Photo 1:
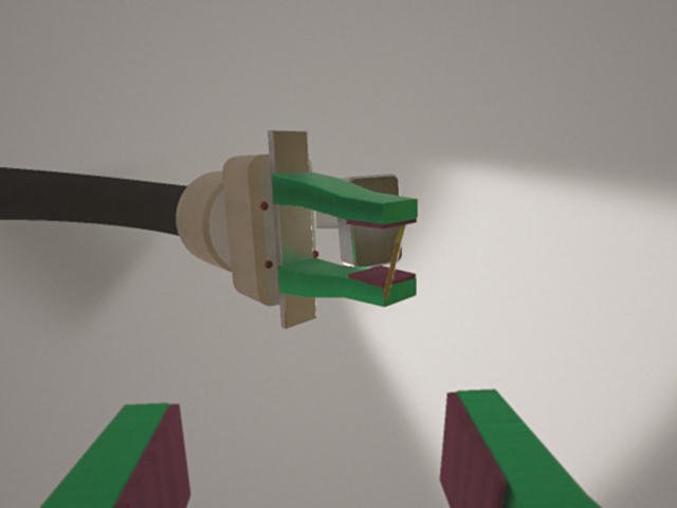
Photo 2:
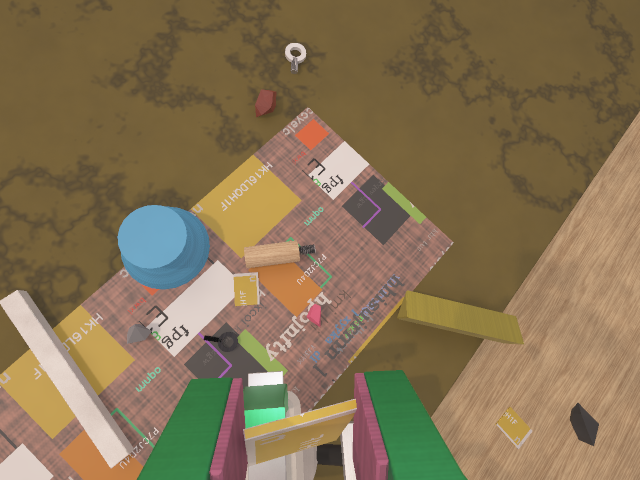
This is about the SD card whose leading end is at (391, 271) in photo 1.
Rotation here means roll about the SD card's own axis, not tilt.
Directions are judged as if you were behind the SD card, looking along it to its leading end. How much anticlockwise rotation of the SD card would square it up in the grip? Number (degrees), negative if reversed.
-13

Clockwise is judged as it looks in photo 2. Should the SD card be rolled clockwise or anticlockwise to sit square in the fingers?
clockwise

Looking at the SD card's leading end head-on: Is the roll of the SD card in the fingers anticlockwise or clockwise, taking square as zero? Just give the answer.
clockwise

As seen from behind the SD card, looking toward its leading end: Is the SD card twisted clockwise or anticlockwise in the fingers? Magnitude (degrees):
anticlockwise, 13°
